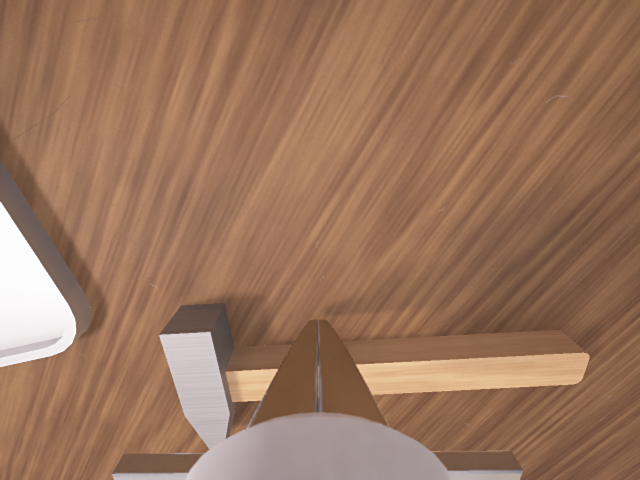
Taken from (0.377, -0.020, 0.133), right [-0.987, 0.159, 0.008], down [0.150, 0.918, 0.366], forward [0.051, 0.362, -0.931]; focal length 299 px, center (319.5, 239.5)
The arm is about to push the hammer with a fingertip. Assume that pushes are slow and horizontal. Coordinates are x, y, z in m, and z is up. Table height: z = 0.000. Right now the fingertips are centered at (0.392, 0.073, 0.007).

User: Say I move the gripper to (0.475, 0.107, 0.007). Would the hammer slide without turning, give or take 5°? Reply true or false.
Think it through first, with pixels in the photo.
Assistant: The push goes from (318, 323) to (183, 393).
In the photo, it goes mostly left.
The center of mass is at (232, 373). Projected to the push's height, it's at (234, 367).
The push's line passes through the center of mass.
Pushing left, through the center of mass, slides it with almost no turn.
Answer: true

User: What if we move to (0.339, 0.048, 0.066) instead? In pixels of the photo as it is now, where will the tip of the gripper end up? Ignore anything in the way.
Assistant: (489, 355)

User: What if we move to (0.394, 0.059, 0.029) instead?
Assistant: (310, 329)

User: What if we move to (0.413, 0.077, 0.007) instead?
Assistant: (279, 334)
